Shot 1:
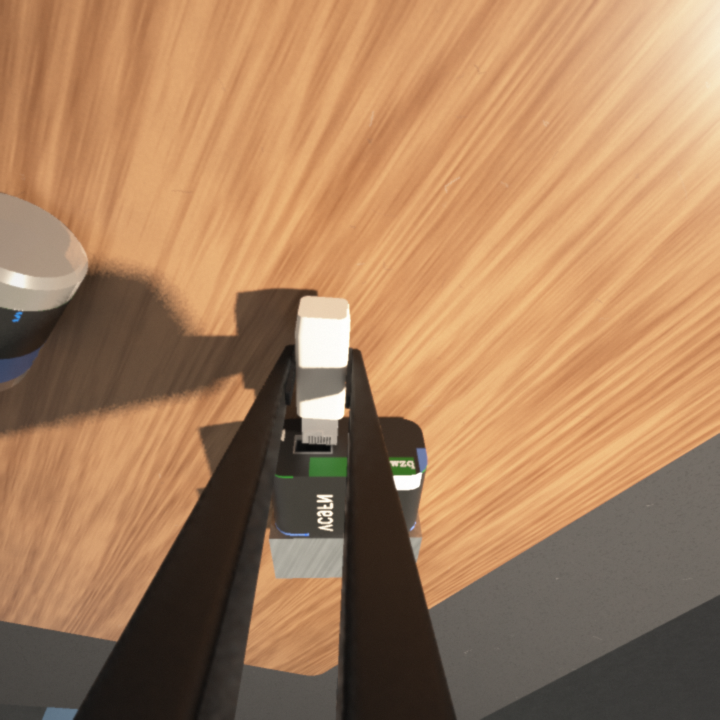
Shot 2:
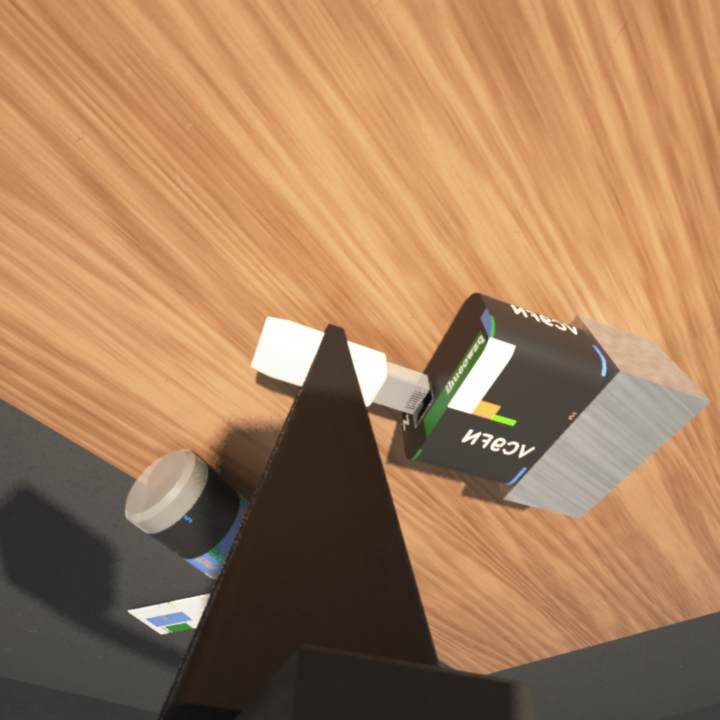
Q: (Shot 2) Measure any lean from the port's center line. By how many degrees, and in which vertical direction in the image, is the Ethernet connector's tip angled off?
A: 2° down
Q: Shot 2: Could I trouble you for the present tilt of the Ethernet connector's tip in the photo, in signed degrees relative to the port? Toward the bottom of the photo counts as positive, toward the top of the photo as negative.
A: +2°
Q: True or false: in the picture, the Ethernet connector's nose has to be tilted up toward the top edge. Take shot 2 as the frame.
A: True
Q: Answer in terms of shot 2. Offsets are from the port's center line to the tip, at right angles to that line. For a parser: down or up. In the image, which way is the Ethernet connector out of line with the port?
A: up
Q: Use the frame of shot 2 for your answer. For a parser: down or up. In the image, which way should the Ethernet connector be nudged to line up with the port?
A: down
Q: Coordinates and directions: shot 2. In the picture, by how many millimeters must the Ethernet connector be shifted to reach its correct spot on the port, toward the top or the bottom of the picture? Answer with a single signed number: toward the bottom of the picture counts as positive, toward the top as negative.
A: +2.9 mm
